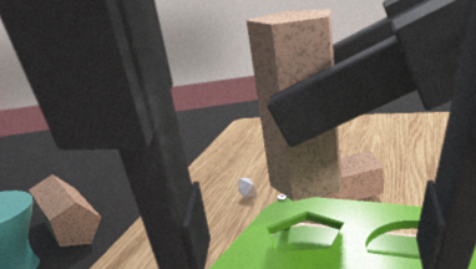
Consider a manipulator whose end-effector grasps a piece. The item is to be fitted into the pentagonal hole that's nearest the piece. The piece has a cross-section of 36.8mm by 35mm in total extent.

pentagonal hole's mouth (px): [304, 231]
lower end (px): [308, 183]
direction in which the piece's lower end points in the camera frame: [0.09, 0.85, 0.51]
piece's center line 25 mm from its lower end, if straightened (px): [303, 135]
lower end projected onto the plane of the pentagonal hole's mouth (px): [312, 218]

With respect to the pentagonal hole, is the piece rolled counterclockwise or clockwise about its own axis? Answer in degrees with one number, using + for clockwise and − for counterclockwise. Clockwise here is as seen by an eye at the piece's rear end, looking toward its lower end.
-16.3

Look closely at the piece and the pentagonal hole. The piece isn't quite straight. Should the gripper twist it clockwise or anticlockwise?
clockwise

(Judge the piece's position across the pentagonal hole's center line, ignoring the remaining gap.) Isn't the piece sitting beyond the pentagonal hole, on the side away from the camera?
Yes

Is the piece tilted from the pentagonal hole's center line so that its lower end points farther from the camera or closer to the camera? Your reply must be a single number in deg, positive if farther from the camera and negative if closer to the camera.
0.0

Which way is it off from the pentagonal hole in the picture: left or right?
Right

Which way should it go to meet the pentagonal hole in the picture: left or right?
Left
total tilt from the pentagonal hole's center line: 0.0°
